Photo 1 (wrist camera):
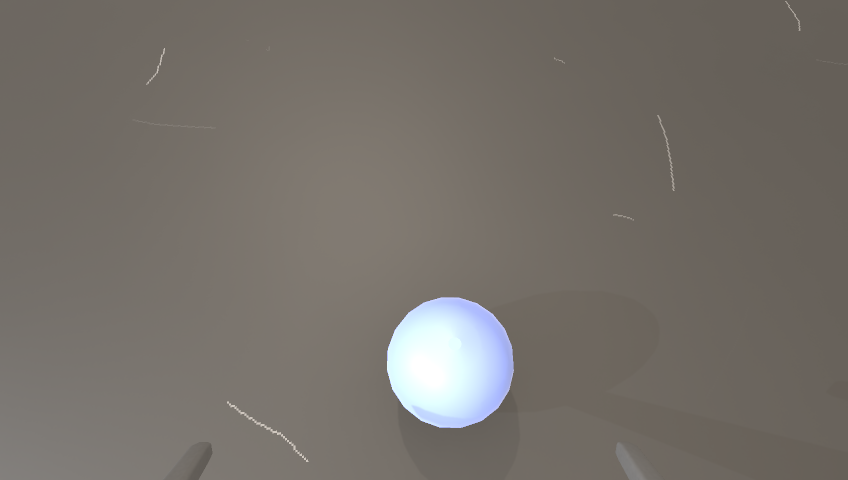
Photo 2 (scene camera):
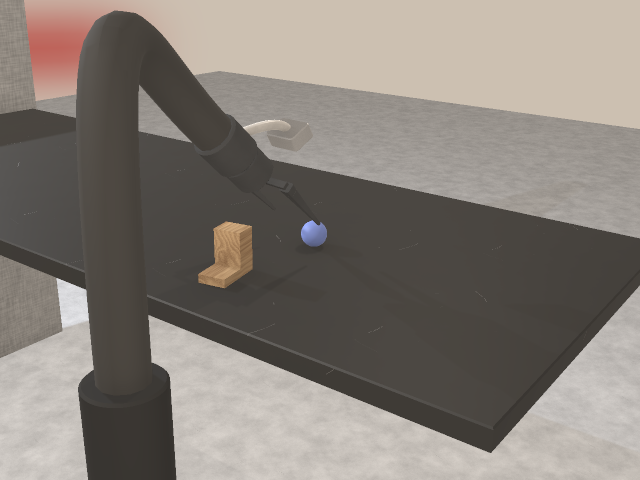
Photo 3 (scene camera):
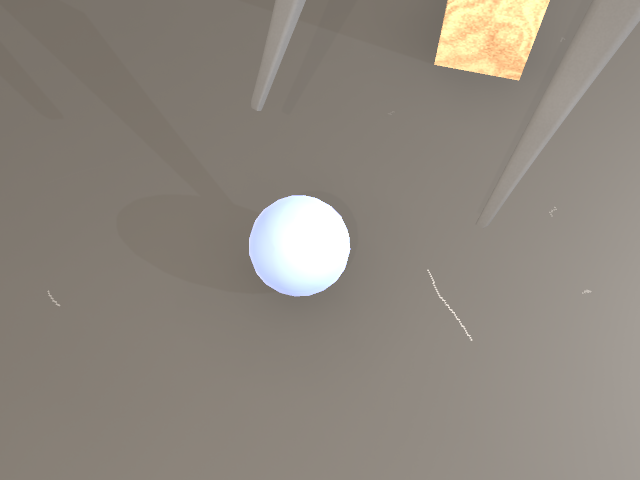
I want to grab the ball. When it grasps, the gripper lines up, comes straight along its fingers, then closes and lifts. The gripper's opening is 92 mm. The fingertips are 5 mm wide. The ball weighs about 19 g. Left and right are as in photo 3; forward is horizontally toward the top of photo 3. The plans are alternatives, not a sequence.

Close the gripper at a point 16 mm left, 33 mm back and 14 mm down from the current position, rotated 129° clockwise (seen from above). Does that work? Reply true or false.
false

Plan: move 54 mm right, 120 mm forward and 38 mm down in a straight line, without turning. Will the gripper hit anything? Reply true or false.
false

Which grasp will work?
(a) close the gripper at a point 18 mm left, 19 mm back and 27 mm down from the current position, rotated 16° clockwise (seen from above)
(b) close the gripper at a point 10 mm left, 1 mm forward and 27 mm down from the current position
(a)
